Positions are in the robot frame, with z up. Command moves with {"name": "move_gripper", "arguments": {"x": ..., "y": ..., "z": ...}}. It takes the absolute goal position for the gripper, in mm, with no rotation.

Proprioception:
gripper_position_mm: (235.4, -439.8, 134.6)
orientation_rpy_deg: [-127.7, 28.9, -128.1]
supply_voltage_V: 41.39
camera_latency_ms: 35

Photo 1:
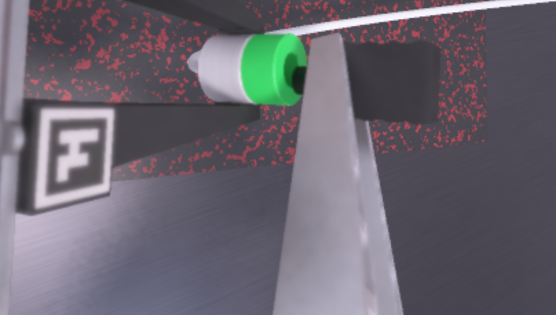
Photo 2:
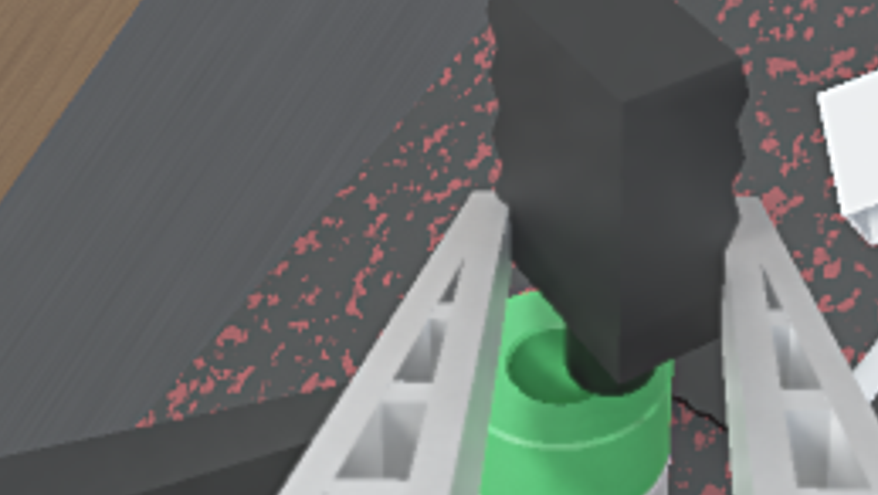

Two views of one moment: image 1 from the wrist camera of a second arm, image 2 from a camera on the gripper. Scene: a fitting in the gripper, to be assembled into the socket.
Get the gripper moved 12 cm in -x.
{"name": "move_gripper", "arguments": {"x": 115.4, "y": -439.8, "z": 134.6}}
